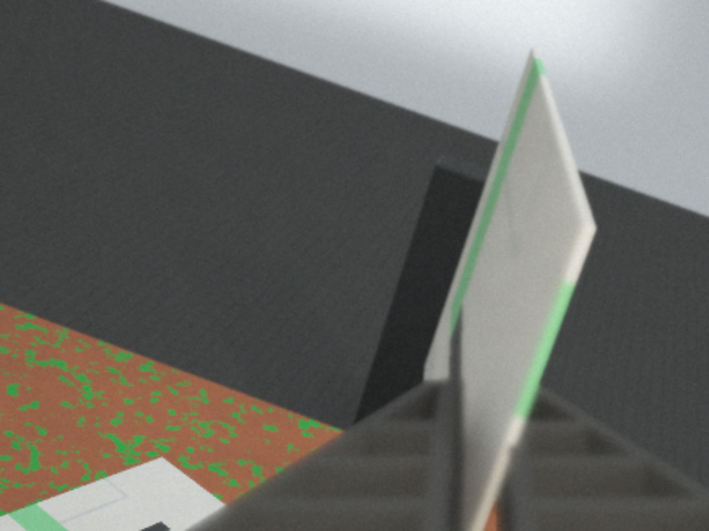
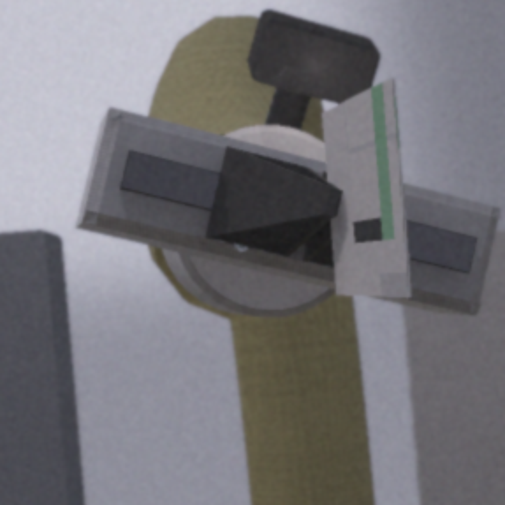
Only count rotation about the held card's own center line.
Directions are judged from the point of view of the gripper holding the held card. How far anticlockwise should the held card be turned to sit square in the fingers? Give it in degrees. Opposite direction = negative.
18

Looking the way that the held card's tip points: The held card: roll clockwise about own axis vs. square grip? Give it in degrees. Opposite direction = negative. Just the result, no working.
18

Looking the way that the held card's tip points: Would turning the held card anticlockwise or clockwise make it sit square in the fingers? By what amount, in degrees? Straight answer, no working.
18° anticlockwise
